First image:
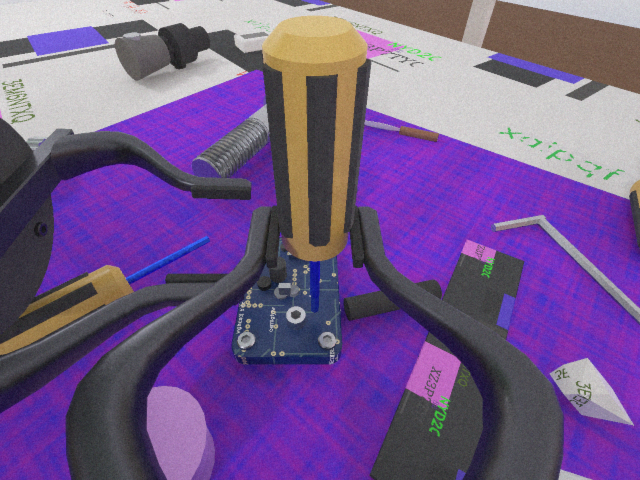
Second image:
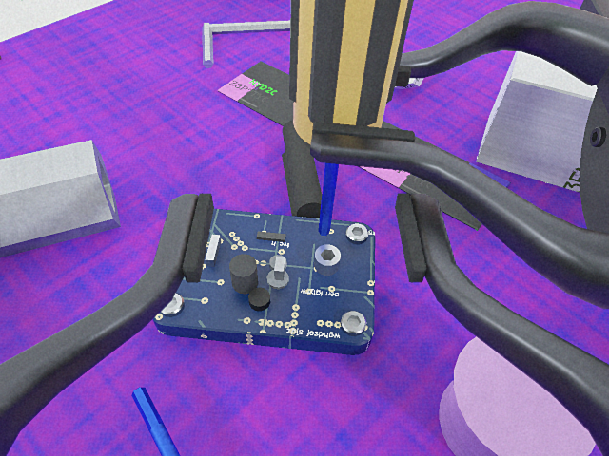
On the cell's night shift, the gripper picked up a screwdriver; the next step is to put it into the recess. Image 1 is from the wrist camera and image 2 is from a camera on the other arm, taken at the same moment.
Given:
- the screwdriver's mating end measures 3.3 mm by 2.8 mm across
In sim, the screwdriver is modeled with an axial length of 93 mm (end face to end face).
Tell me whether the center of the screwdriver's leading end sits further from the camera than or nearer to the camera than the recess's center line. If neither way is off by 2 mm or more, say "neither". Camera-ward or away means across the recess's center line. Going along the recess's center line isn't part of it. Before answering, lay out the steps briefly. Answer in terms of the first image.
The first image: tip at [314, 309], recess at [295, 314]
The second image: tip at [323, 232], recess at [327, 254]
Let g be the gap along the axis, d the offset away from the first image's camera, and s the offset to the right in the first image
s ≈ 7.1 mm
In the first image it looks 1.3 mm out along the axis: 0.52 g + 0.85 d - 0.04 s = 1.3
In the second image it looks 6.3 mm out along the axis: 0.57 g - 0.06 d + 0.82 s = 6.3
Solving: g = 1.0 mm, d = 1.3 mm
Final answer: neither

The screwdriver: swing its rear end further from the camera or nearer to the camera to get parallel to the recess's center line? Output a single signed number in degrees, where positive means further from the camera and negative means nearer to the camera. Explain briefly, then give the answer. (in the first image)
If it were straight, the screwdriver would be seen about 32° from end-on
It's seen about 31° from end-on
Its rear end leans 32 - 31 = 1° nearer to the camera, so its tip points further from the camera
Final answer: 1
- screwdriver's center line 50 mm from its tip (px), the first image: [314, 208]
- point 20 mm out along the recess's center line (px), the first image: [293, 282]
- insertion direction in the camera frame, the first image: [0.00, 0.71, 0.70]
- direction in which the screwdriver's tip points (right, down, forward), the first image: [0.00, 0.70, 0.71]
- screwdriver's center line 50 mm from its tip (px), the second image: [341, 81]
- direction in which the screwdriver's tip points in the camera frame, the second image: [-0.04, 0.61, 0.79]
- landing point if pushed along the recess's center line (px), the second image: [323, 234]
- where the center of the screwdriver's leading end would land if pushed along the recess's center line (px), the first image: [314, 310]

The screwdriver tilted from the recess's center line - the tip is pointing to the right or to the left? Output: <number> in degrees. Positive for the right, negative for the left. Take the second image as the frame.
-1
